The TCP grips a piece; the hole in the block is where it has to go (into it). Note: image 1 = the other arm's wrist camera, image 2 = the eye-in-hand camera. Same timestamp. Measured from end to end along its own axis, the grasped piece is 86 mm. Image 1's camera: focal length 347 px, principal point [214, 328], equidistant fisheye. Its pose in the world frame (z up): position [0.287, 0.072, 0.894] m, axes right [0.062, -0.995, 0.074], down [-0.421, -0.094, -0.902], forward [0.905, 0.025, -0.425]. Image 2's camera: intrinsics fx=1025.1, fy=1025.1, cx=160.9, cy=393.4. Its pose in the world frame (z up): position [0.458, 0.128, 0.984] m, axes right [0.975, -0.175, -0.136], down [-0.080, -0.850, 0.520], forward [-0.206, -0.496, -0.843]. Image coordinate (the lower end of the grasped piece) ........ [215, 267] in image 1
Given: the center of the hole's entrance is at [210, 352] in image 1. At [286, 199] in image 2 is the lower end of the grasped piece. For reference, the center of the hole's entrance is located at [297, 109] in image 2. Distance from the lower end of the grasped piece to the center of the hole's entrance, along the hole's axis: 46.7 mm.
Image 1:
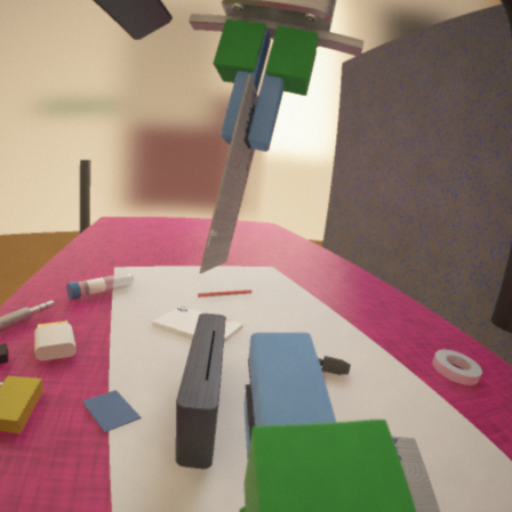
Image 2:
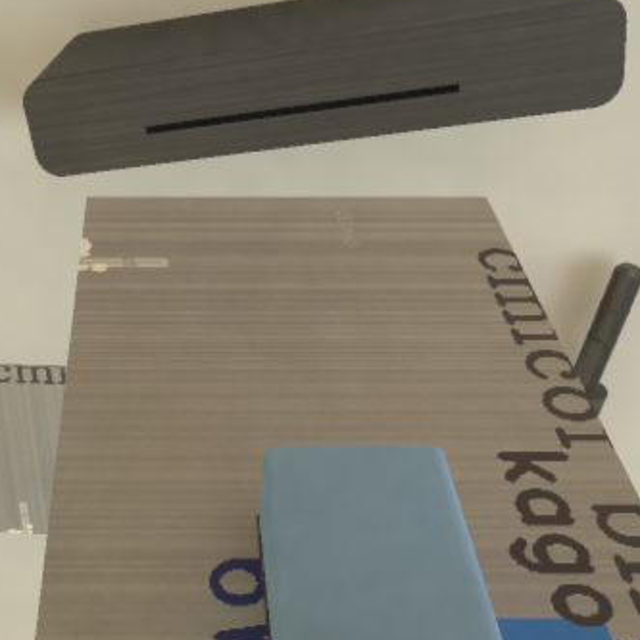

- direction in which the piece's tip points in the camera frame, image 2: [0.00, -0.63, 0.78]
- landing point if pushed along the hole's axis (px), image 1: [208, 352]
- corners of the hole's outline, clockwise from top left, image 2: [149, 126], [454, 84], [454, 92], [151, 133]
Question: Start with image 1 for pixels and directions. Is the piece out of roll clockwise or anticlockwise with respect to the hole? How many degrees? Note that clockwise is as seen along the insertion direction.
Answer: 11° clockwise
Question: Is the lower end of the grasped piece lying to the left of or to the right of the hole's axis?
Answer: left
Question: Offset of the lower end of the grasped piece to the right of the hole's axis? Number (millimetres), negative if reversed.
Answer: -1.3
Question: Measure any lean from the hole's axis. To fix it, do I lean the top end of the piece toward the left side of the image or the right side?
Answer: Left side
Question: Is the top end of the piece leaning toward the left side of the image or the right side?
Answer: Right side
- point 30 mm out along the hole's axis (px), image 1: [215, 299]
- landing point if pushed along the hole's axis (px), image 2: [295, 102]
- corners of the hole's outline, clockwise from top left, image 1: [212, 331], [215, 331], [208, 379], [205, 379]
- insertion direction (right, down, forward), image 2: [0.14, -0.52, 0.84]
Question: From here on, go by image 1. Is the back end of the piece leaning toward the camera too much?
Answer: No
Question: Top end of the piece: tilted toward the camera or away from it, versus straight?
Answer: Away
